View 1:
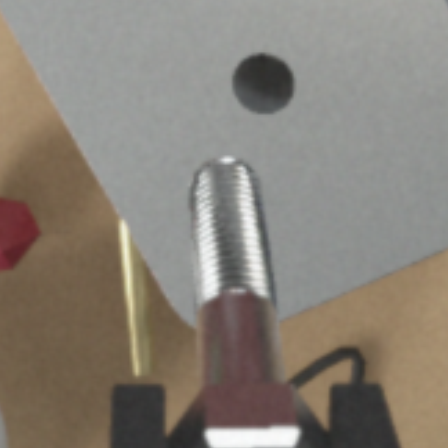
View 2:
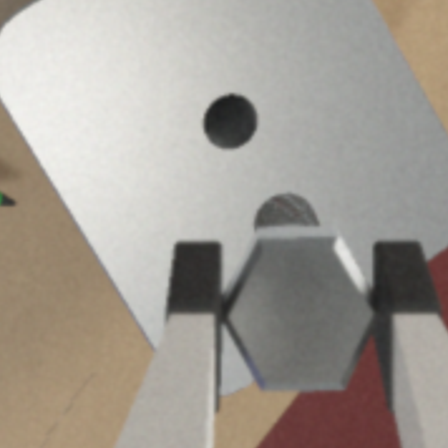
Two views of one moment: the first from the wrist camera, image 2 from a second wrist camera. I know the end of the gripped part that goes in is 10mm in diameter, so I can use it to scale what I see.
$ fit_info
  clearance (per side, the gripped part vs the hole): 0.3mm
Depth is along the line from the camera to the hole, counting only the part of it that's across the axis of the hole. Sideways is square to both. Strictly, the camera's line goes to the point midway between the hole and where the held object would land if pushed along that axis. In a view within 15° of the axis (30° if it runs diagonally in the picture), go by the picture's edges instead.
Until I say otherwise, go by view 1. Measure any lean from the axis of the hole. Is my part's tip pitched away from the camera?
No.
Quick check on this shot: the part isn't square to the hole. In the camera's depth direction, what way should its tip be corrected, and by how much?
Away from the camera, 8°
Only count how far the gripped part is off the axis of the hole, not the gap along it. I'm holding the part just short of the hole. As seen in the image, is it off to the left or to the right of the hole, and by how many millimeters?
To the right, 1.1 mm
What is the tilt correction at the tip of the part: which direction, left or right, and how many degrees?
Right, 16°
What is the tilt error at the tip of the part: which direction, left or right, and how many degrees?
Left, 16°
